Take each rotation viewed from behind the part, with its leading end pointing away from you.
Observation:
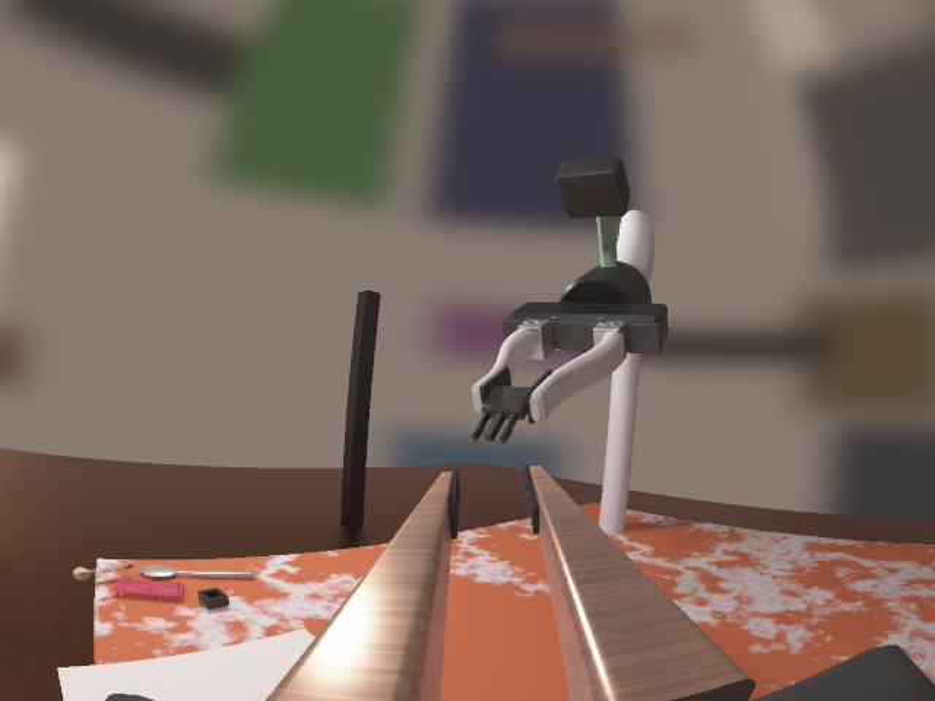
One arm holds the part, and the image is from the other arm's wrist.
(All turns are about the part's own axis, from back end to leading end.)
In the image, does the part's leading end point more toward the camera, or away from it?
Toward
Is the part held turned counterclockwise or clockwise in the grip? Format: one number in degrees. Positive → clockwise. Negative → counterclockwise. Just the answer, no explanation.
2.8
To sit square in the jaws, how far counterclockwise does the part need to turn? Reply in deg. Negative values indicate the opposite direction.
2.8
